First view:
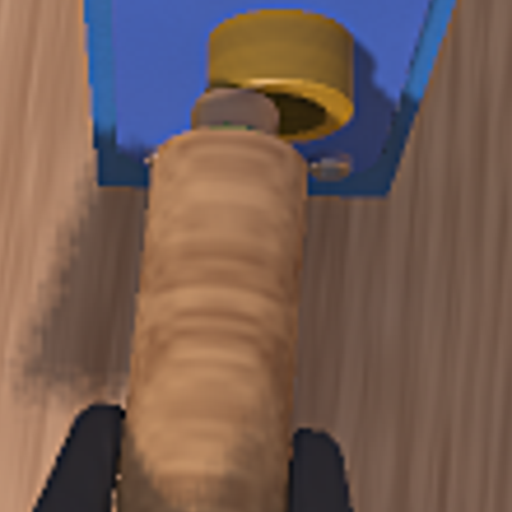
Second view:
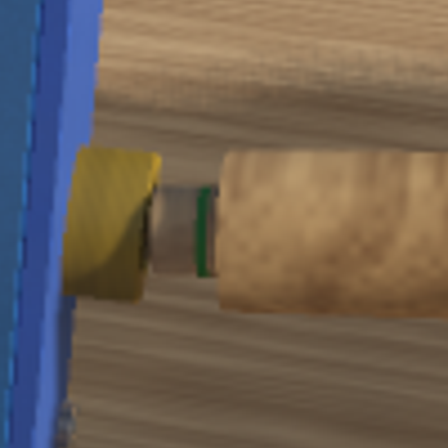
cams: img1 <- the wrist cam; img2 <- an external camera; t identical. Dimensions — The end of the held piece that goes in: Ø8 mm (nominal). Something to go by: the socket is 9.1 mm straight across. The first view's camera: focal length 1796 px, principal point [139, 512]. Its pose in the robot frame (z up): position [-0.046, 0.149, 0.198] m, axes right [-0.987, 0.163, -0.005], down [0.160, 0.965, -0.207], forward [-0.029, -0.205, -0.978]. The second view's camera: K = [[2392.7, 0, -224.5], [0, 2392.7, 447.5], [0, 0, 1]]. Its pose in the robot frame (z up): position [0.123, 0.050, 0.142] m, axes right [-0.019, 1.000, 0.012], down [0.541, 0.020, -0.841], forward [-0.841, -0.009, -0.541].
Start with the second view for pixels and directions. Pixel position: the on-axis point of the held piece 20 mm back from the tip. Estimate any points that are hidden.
[389, 234]

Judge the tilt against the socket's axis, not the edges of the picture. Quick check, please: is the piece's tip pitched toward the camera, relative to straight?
No

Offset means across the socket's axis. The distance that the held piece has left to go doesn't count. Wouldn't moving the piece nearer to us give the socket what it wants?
No

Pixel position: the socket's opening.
[150, 228]

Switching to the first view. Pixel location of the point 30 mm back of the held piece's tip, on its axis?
[208, 411]

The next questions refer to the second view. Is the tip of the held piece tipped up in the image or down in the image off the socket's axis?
Down

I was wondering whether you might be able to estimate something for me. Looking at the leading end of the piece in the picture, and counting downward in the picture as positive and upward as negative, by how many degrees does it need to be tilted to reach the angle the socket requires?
-6°

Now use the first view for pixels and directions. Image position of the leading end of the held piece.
[235, 110]

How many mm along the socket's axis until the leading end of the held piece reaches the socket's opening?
0.7 mm

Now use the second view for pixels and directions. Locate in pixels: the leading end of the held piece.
[155, 230]

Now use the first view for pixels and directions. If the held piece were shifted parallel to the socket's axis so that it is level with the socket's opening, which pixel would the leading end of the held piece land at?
[235, 103]

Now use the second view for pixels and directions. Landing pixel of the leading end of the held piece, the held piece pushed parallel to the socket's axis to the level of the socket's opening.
[148, 229]

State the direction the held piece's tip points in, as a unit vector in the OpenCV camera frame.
[-0.95, -0.04, 0.29]

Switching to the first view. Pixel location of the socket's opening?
[278, 114]
